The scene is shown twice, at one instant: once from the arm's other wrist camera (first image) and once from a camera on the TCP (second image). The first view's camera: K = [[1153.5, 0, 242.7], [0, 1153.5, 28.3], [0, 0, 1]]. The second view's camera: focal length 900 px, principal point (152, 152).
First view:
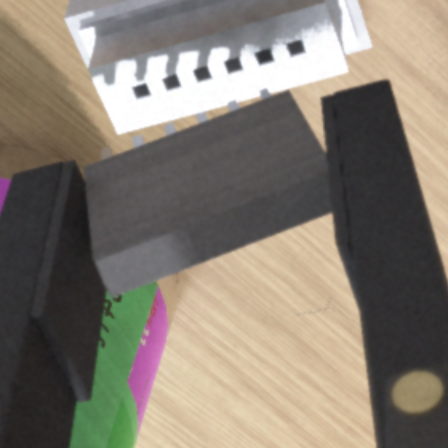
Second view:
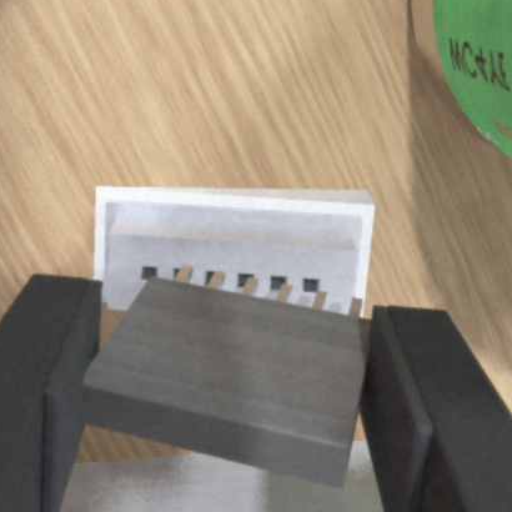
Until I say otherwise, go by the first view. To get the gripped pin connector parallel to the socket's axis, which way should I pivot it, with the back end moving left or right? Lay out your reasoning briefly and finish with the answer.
Leading end at (185, 122)
30 mm back along its center line: (216, 214)
If it were straight, that would be at (175, 256)
The difference has a component of 38.0 px right
At about 7.79 px/mm, that's 38.0 / 7.79 = 4.9 mm
Its back end leans asin(4.9 / 30) = 9° that way, so its leading end points left
=> Left

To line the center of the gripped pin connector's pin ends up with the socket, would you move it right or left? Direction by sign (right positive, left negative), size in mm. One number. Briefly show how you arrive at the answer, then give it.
Leading end at (185, 122), socket at (218, 70)
Gap along the axis ≈ 7.6 mm
Pushed straight in, it lands at (187, 94)
Its miss has a component of 28.9 px left
Scale that way ≈ 6.4 px/mm
Offset = 28.9 / 6.4 = 4.5 mm
=> 4.5

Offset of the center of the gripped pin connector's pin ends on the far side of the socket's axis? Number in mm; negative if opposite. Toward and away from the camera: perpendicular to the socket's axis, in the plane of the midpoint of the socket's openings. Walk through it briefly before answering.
The first view: leading end at (185, 122), socket at (218, 70)
The second view: leading end at (270, 285), socket at (229, 280)
Let g be the gap along the axis, d the offset away from the first view's camera, and s the offset to the right in the first view
s ≈ -4.5 mm
In the first view it looks 8.0 mm out along the axis: 0.54 g + 0.84 d + 0.02 s = 8.0
In the second view it looks 0.5 mm out along the axis: 0.38 g - 0.85 d - 0.37 s = 0.5
Solving: g = 7.6 mm, d = 4.8 mm
=> 4.8

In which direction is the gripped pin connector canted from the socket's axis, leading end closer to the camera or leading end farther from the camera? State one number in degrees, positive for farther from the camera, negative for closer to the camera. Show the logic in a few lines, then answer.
Leading end at (185, 122)
30 mm back along its center line: (216, 214)
If it were straight, that would be at (175, 256)
The difference has a component of 38.0 px closer to the camera
At about 6.0 px/mm, that's 38.0 / 6.0 = 6.3 mm
Its back end leans asin(6.3 / 30) = 12° that way, so its leading end points farther from the camera
=> 12

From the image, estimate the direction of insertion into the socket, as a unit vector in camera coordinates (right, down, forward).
[0.00, -0.51, 0.86]

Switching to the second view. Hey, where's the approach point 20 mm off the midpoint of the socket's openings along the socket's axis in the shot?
(227, 336)

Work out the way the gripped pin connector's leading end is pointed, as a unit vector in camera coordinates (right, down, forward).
[0.32, -0.35, 0.88]

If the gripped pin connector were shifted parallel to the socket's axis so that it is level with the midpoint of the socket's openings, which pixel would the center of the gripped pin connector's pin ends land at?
(268, 266)
